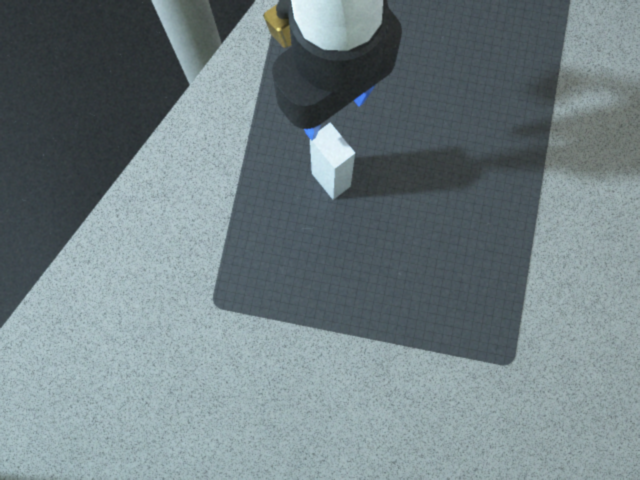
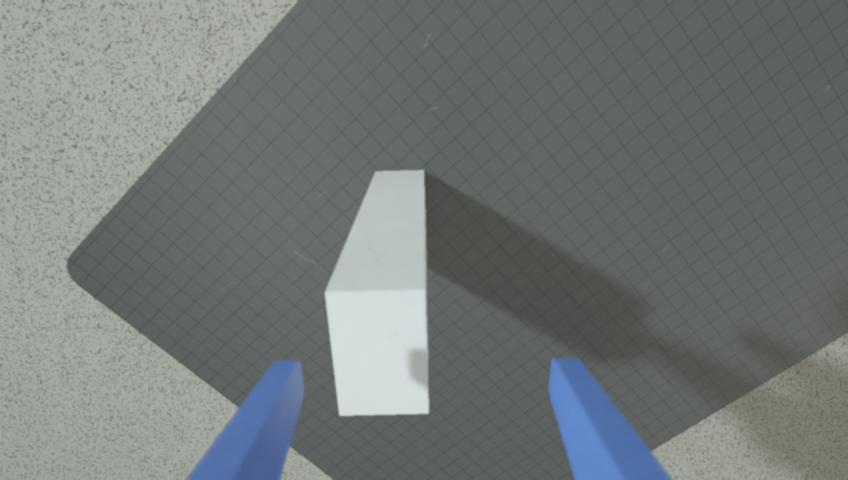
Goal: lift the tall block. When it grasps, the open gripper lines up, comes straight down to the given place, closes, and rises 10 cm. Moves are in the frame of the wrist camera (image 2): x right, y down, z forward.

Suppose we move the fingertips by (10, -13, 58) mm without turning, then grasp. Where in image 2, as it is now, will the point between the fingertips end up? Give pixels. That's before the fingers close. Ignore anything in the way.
(457, 283)

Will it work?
No.
